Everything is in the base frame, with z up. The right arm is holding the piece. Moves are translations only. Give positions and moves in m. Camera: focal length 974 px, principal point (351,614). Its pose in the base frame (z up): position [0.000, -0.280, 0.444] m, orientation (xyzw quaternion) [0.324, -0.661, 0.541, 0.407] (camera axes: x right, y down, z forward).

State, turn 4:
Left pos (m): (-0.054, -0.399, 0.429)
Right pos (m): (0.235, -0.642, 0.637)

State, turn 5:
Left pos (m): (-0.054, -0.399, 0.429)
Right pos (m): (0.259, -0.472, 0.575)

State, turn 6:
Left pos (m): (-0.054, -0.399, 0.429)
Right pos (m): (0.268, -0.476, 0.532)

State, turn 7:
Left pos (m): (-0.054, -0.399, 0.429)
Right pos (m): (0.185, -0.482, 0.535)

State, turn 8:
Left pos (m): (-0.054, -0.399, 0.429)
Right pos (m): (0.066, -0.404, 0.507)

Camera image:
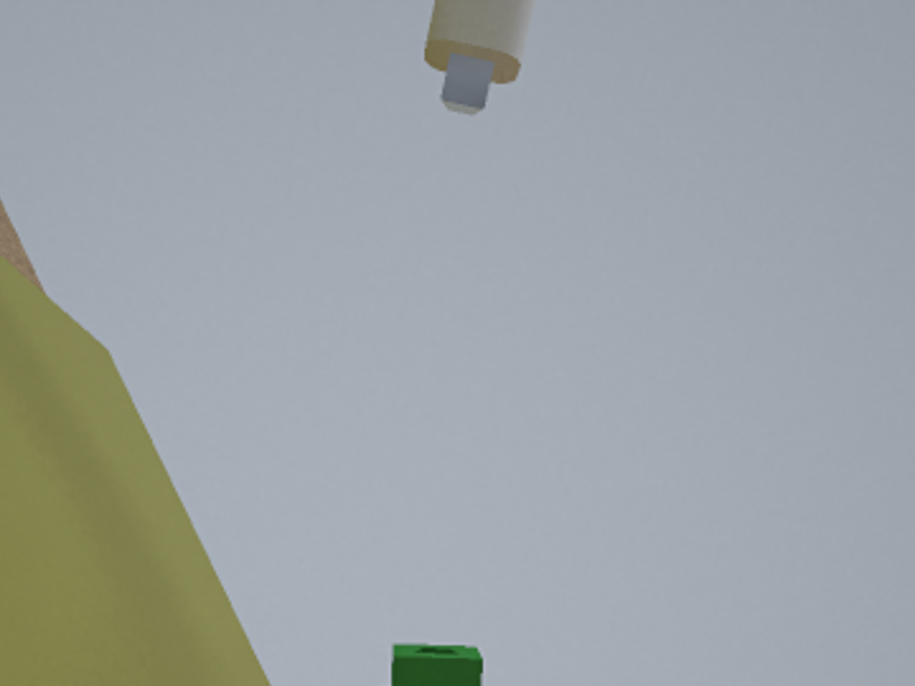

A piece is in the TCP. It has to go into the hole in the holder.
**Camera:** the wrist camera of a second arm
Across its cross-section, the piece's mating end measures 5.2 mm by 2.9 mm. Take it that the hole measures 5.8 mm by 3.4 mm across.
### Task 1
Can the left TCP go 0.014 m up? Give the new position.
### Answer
(-0.054, -0.399, 0.443)
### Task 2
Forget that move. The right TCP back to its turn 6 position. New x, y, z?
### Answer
(0.268, -0.476, 0.532)
